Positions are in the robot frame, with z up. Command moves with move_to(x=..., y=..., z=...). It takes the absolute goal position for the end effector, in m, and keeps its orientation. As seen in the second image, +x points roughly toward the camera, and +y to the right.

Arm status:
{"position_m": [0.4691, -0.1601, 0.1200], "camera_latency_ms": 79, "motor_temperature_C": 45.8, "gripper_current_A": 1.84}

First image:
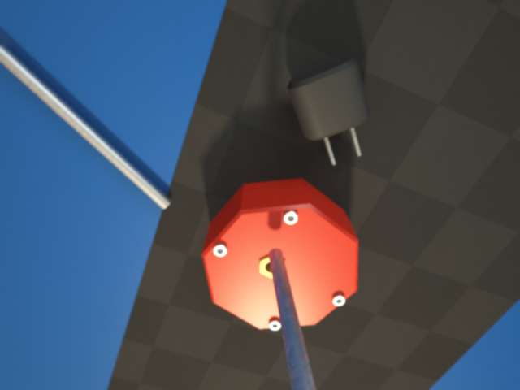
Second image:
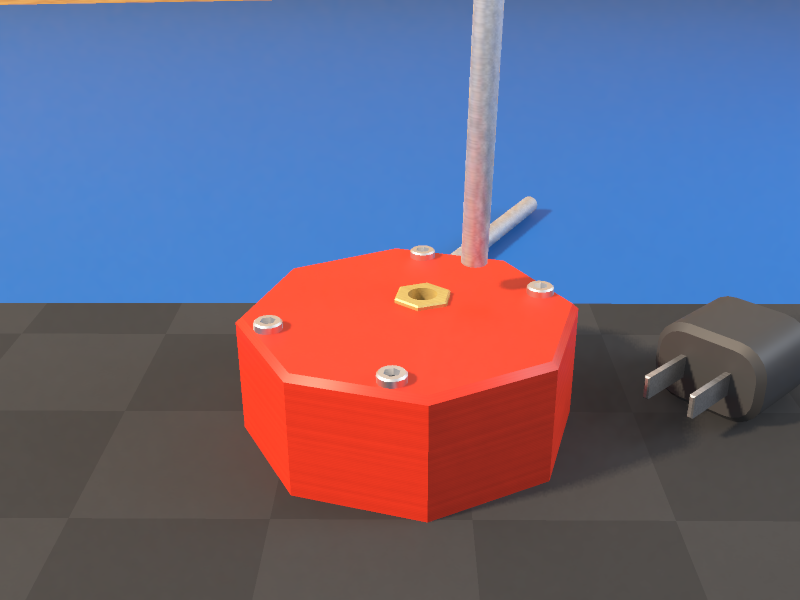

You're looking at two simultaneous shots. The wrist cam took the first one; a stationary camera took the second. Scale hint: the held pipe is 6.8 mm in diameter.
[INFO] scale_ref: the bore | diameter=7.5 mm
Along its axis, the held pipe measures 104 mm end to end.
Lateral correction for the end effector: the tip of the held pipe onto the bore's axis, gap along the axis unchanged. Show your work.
Now at [0.4691, -0.1601, 0.1200]
Move by [0.0026, -0.0135, 0.0000]
x: 0.4691 + 0.0026 = 0.4717
y: -0.1601 - 0.0135 = -0.1736
z: 0.1200 + 0.0000 = 0.1200
Answer: move_to(x=0.4717, y=-0.1736, z=0.1200)
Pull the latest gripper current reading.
1.84 A
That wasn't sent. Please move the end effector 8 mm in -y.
move_to(x=0.4691, y=-0.1681, z=0.1200)
